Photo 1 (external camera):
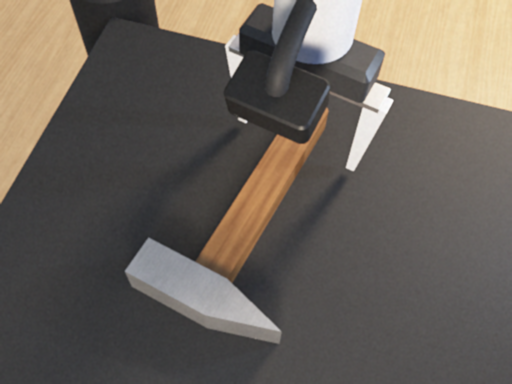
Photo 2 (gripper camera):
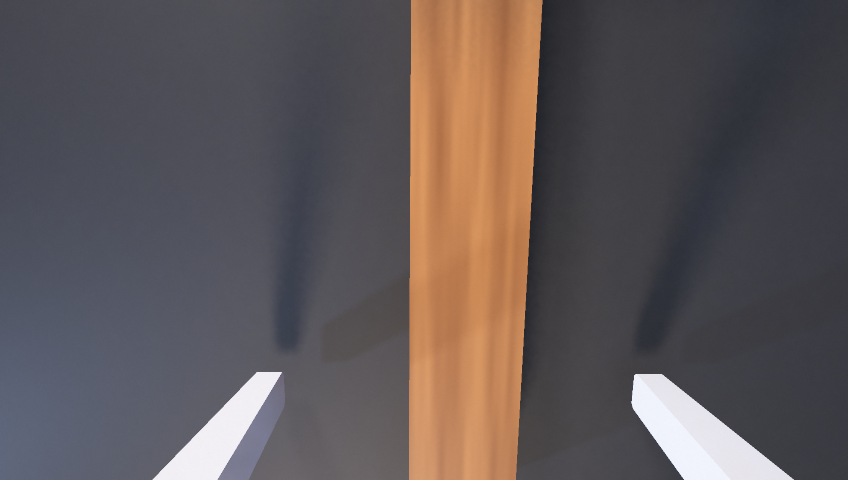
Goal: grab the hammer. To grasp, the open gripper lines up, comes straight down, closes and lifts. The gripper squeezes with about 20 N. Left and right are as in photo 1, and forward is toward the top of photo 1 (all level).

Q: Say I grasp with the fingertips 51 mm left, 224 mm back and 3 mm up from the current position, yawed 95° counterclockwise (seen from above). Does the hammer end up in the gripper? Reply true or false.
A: false
